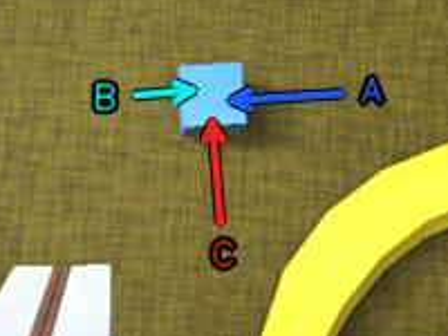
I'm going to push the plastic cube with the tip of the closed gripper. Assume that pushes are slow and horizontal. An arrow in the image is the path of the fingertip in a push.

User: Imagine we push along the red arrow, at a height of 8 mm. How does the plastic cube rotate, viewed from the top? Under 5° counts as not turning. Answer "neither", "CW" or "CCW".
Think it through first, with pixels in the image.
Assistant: The push goes from [220, 222] to [212, 122].
In the image, it goes mostly up.
The center of mass is at [210, 100].
The push's line passes through the center of mass.
Pushing up, through the center of mass, slides it with almost no turn.
Answer: neither
